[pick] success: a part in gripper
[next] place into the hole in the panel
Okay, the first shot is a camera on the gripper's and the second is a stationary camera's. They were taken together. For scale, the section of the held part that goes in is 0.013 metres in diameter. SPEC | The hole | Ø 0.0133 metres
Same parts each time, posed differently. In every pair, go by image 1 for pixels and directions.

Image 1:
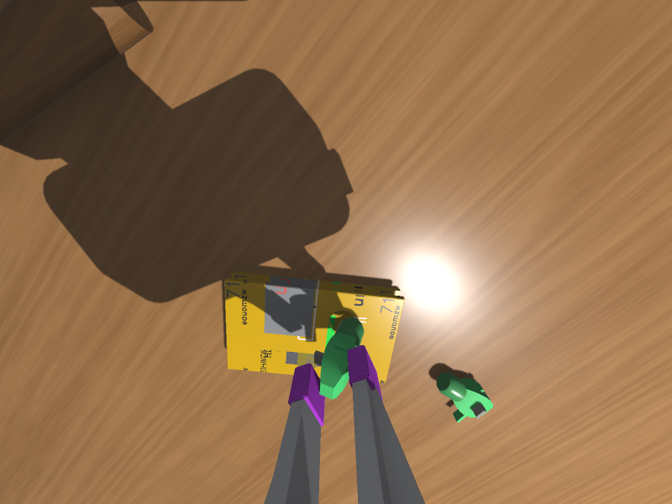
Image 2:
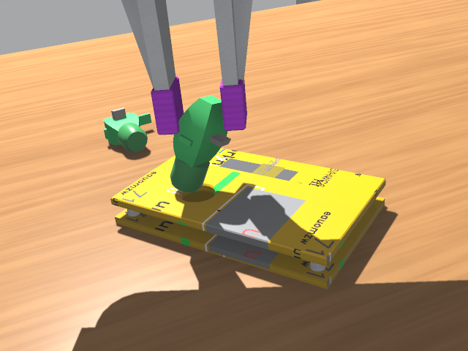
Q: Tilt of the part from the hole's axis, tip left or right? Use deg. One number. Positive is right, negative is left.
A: +20.9

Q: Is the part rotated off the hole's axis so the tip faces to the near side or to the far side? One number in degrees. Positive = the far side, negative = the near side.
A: -10.1

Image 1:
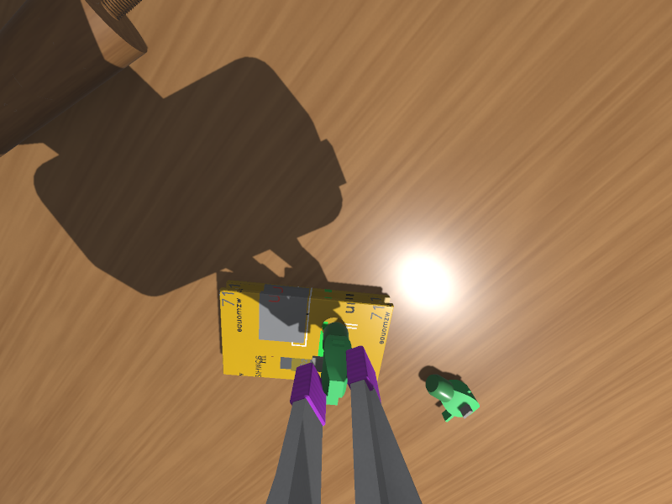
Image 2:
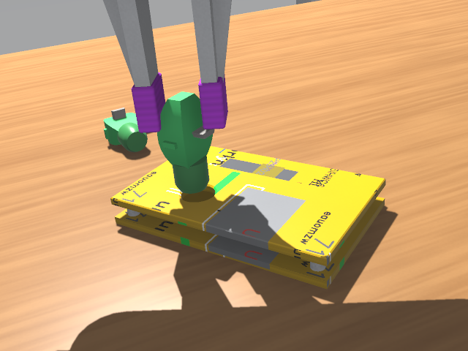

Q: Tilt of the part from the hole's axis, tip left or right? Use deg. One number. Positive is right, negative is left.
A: +0.8

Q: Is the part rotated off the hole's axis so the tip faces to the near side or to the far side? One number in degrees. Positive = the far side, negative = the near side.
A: +0.3

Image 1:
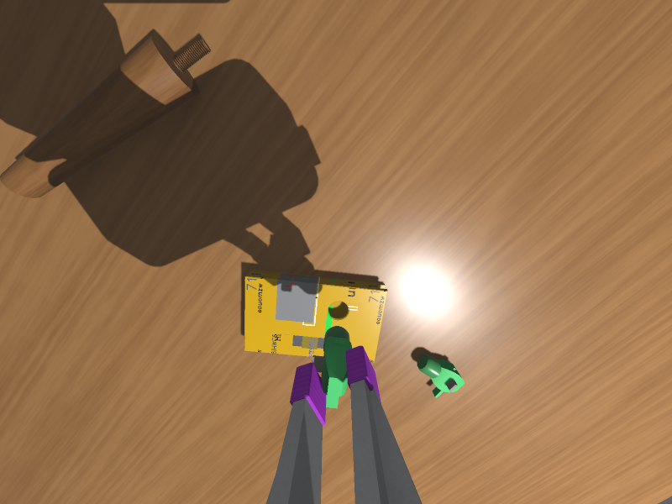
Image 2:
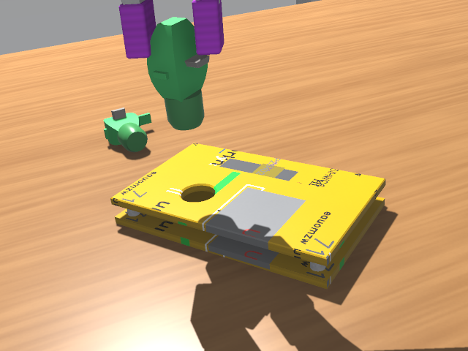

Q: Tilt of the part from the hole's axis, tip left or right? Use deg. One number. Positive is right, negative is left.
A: +1.9

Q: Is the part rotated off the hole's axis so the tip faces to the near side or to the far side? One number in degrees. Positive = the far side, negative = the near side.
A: +3.5

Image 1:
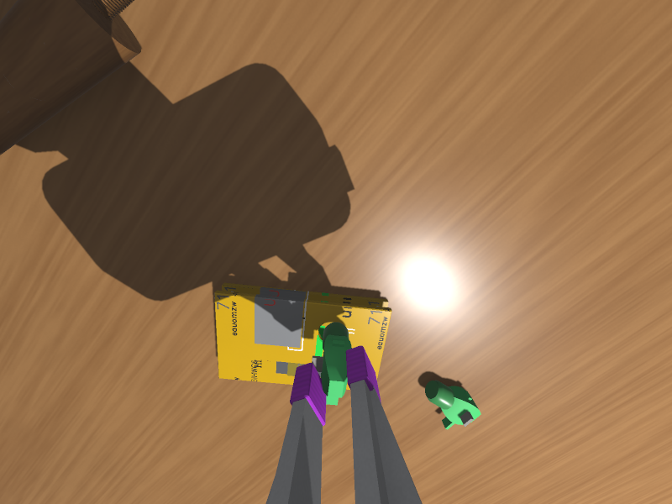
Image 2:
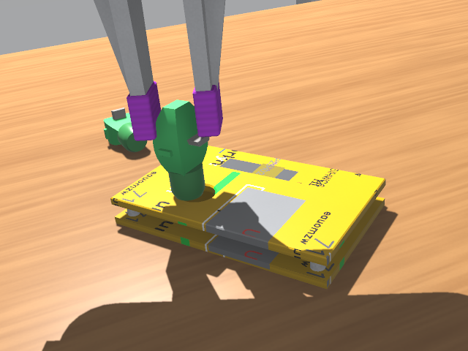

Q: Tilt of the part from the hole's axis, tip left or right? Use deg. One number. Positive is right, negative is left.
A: 0.0

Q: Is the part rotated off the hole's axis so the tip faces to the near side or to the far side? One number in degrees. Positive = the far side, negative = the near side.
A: 0.0

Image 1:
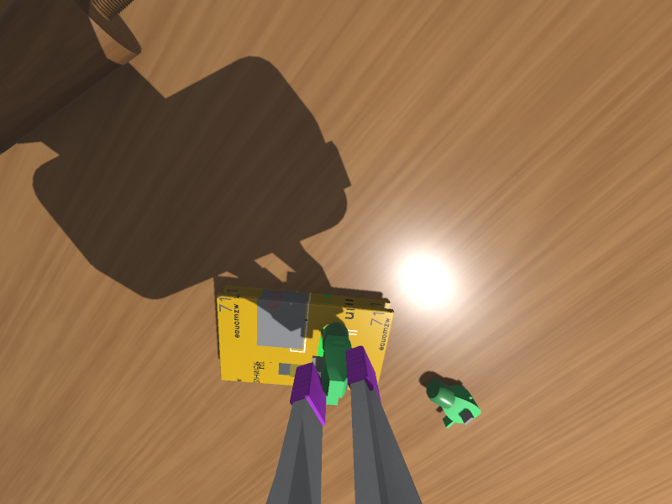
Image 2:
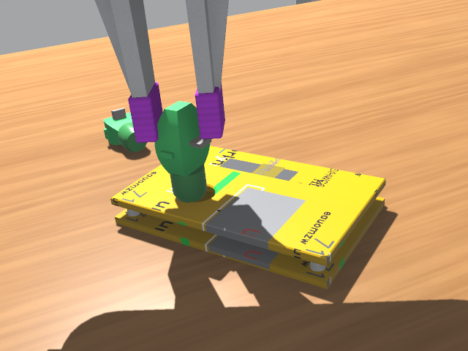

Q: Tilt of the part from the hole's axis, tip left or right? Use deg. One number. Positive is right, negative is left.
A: +0.6

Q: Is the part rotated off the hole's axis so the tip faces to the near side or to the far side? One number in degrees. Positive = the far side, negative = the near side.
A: +0.6
